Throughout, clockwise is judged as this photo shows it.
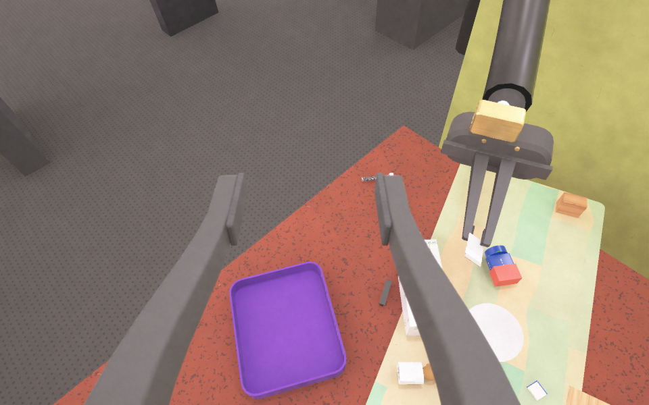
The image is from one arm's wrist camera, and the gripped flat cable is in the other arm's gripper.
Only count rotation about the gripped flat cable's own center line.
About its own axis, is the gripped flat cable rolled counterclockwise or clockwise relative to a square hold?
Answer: Clockwise

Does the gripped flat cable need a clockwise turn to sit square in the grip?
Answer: No
